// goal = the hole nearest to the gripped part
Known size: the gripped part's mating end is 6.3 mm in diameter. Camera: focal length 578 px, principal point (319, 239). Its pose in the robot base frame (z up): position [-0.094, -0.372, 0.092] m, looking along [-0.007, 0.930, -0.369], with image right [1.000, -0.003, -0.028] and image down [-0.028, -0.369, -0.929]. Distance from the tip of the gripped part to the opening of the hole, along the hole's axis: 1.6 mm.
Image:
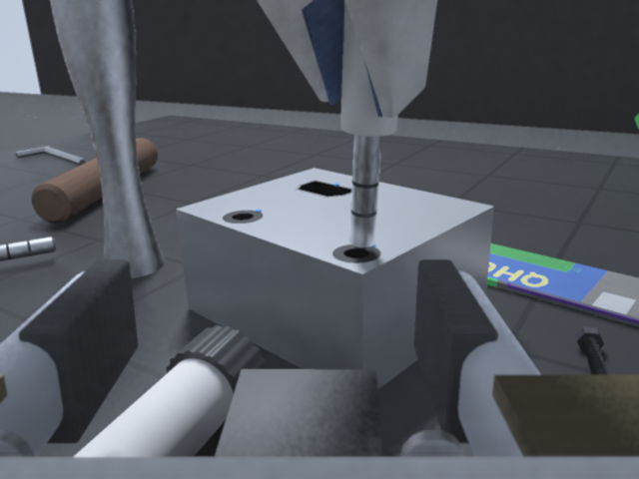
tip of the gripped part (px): (361, 244)
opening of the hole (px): (356, 253)
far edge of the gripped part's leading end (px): (361, 240)
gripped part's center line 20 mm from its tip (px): (366, 169)
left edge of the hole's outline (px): (343, 253)
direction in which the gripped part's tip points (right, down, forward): [-0.02, 0.89, 0.46]
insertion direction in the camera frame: [0.03, 0.93, 0.37]
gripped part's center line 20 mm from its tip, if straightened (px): (361, 166)
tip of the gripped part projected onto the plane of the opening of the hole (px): (361, 250)
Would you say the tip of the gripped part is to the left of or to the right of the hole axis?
right
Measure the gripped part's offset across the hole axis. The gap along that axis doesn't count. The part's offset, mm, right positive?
1.3 mm
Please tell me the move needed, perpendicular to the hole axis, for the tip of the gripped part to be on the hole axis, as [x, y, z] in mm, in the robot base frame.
[-1.4, -1.4, 0.0]
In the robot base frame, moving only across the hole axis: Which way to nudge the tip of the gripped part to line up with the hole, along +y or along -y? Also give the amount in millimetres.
1.4 mm -y
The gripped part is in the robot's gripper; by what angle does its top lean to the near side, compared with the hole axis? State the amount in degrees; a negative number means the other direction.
6
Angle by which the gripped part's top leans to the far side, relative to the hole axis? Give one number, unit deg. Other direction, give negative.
-6
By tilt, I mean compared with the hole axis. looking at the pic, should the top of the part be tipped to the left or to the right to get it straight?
left
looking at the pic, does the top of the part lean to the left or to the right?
right
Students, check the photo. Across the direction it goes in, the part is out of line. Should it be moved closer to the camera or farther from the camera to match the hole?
Closer
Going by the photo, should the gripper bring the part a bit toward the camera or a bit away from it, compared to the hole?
A bit toward the camera, 1.5 mm.
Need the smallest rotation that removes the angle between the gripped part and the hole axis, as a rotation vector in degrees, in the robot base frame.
[-6, -3, 0]
